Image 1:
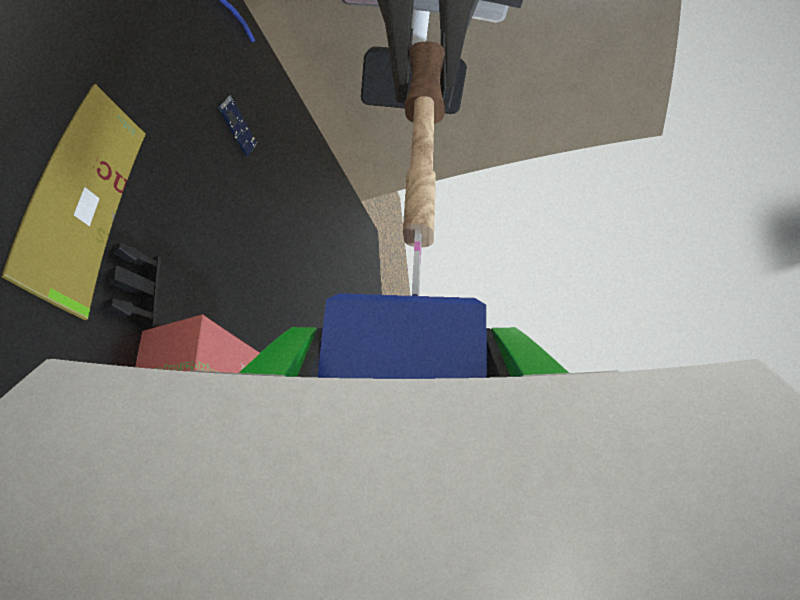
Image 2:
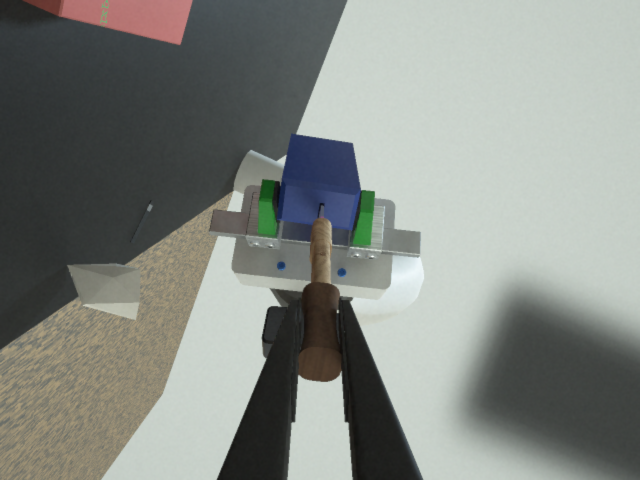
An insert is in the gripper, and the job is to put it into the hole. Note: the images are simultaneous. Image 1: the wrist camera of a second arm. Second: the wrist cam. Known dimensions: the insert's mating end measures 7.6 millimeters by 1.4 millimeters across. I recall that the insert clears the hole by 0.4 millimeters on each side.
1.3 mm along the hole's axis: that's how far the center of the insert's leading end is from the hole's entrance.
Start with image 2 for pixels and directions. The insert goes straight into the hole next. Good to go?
Yes. It's lined up and straight, so slide it straight in.
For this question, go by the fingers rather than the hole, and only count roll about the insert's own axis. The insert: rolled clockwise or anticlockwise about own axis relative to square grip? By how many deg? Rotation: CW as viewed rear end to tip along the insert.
8.8 degrees clockwise
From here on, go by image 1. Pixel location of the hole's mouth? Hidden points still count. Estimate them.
[414, 304]
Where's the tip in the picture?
[415, 299]
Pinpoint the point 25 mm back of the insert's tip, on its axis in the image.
[420, 208]
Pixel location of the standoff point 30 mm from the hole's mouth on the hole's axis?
[420, 196]
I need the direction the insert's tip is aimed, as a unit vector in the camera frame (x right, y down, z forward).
[-0.06, 0.94, -0.32]
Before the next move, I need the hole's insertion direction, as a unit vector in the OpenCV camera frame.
[-0.06, 0.95, -0.32]
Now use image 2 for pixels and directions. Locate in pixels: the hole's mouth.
[320, 211]
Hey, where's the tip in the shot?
[321, 212]
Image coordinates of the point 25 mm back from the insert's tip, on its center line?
[320, 241]
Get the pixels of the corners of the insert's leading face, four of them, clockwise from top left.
[320, 205], [323, 205], [321, 220], [318, 220]
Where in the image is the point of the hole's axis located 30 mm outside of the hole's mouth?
[320, 246]
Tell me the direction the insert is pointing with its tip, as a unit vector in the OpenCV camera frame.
[0.01, -0.50, 0.86]
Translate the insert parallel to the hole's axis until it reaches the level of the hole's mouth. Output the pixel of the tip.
[321, 211]
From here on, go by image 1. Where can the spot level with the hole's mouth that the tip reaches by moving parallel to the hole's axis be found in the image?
[415, 304]
